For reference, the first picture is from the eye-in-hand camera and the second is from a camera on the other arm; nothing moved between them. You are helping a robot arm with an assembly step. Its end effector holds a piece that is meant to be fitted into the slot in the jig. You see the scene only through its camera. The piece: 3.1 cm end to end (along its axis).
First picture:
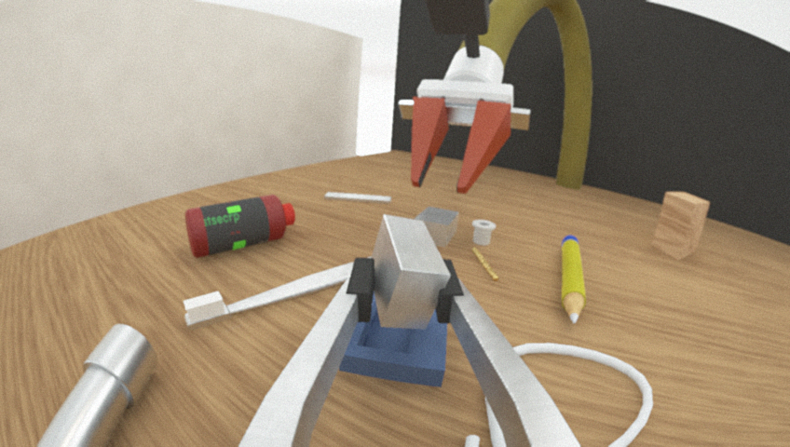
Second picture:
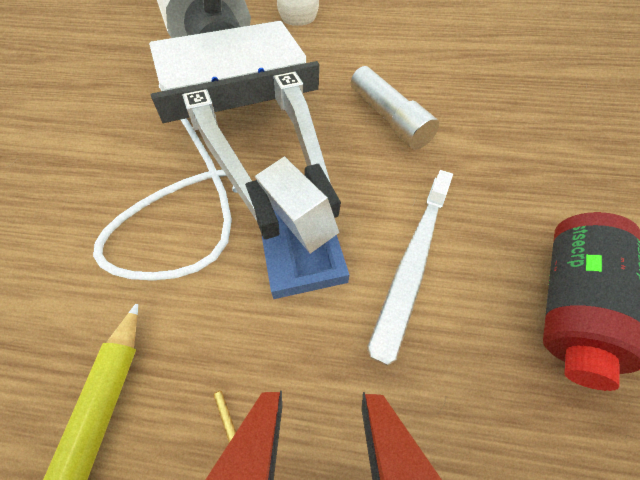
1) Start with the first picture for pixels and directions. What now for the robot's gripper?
Swing the piece's back end 12° left and 6° away from the camera, pivoting on its leading end. Roll it 21° clockwise, as seen from its back end. Shift the piece 3.2 mm away from the camera. Then guide it straight in.

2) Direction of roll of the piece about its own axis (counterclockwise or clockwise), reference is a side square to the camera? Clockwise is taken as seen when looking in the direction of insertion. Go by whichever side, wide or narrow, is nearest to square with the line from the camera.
counterclockwise

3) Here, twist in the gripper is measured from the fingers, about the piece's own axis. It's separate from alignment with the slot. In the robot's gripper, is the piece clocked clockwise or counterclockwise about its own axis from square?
counterclockwise
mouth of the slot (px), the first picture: [392, 319]
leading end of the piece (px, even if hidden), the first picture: [394, 296]
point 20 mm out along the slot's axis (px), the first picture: [395, 285]
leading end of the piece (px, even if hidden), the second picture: [304, 221]
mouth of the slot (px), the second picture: [307, 240]
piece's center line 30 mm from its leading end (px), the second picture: [288, 186]
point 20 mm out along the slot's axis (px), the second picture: [306, 221]
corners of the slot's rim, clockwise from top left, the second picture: [284, 216], [315, 210], [332, 266], [297, 274]
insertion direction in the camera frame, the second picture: [0.03, 0.55, 0.84]
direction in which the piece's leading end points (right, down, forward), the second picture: [0.25, 0.55, 0.80]
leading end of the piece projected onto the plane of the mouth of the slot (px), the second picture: [306, 236]
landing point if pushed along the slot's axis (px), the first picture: [392, 323]

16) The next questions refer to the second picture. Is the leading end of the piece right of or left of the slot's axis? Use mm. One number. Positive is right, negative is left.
-0.7
